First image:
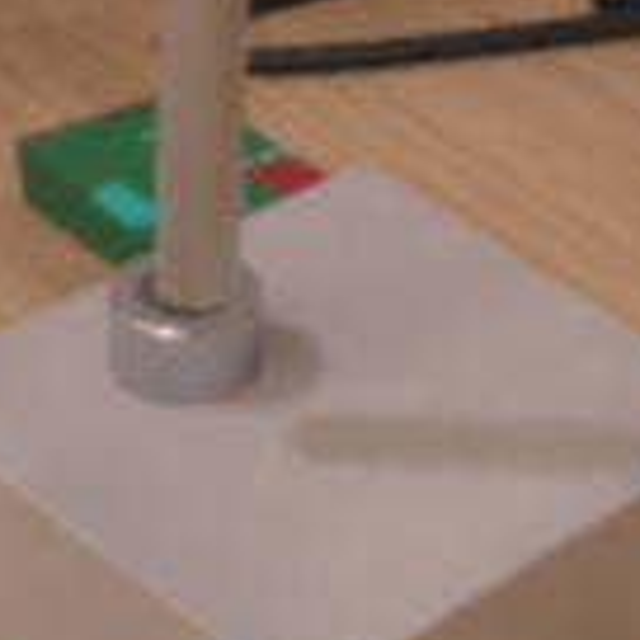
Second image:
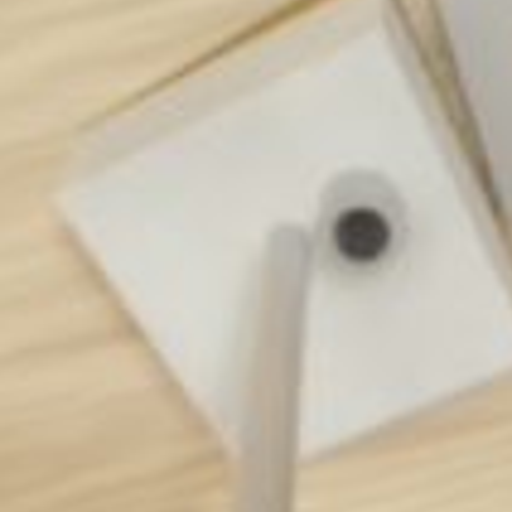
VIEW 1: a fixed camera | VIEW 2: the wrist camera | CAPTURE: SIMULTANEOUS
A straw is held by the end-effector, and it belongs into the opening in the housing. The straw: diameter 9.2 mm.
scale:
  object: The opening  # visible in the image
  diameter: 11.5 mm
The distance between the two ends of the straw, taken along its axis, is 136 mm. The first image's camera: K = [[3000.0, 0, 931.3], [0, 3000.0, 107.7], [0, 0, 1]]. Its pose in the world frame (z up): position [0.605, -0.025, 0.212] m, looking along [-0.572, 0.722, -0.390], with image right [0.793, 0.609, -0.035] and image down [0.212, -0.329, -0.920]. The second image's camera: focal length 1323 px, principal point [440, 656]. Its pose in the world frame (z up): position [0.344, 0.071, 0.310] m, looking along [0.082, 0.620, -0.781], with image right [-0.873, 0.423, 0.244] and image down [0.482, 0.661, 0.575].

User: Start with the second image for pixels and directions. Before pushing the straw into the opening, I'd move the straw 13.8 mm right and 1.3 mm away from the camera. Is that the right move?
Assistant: Yes. It's already straight, so go ahead.
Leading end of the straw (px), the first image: [196, 286]
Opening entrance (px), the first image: [187, 288]
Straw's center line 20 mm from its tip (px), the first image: [200, 135]
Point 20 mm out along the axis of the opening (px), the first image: [190, 145]
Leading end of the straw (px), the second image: [288, 245]
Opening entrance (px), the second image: [361, 235]
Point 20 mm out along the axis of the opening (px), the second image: [361, 282]
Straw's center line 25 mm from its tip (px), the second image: [281, 308]
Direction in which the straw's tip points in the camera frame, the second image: [-0.04, -0.67, 0.74]
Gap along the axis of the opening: 10.1 mm
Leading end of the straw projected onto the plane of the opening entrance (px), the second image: [290, 222]
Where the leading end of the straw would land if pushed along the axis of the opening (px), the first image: [194, 358]
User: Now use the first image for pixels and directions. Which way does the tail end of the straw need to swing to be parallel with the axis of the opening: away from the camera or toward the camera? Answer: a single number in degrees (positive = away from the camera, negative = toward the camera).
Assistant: 0
